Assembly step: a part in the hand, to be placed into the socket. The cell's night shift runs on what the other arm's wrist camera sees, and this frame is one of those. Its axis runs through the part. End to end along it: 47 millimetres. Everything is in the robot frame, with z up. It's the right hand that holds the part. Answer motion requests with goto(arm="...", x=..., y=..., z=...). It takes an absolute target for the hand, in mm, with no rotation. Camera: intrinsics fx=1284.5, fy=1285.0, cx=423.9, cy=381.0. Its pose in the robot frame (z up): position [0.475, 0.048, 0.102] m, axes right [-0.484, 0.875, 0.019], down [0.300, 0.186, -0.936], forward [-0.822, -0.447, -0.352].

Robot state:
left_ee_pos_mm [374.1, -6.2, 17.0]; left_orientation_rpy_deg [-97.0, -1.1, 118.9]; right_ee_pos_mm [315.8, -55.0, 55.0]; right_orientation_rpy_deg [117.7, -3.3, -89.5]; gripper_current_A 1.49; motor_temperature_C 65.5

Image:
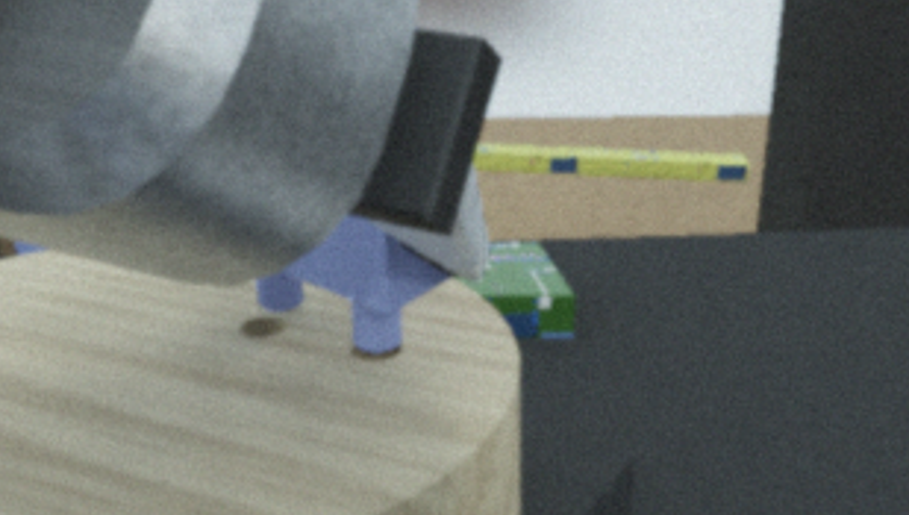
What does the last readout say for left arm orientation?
[-97.0, -1.1, 118.9]
